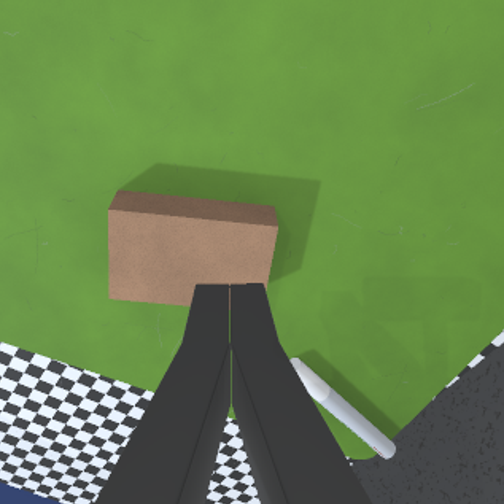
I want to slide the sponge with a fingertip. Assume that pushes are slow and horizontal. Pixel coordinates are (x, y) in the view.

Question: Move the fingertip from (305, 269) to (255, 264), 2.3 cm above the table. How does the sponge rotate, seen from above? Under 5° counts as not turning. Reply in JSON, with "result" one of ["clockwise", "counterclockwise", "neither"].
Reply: {"result": "neither"}
